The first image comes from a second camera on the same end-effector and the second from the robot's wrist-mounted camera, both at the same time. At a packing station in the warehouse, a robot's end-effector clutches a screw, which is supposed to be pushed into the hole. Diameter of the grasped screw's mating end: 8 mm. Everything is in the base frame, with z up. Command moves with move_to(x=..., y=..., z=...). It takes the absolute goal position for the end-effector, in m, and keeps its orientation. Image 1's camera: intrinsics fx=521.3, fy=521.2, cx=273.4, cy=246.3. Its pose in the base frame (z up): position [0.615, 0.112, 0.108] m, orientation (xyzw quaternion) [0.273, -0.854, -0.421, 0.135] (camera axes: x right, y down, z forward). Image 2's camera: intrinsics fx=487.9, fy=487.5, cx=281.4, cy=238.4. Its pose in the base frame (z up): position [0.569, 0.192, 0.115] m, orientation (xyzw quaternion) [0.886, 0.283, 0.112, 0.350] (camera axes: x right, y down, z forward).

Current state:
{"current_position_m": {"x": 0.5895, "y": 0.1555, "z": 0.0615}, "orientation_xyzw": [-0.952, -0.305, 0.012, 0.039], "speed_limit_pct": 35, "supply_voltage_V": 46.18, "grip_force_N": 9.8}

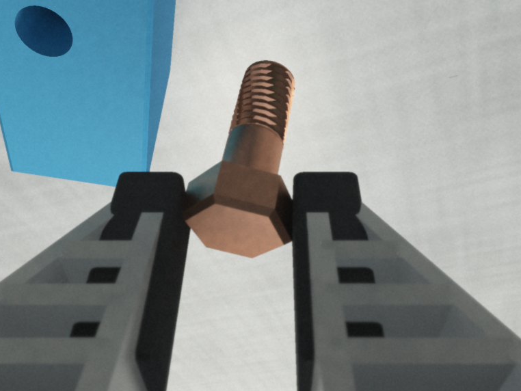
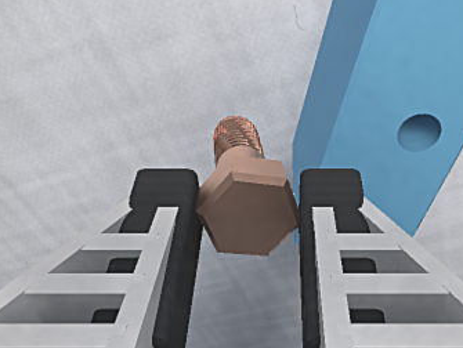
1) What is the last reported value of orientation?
[-0.952, -0.305, 0.012, 0.039]

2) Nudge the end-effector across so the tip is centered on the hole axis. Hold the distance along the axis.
move_to(x=0.6195, y=0.1725, z=0.0615)

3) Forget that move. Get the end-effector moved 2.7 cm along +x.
move_to(x=0.6165, y=0.1555, z=0.0615)
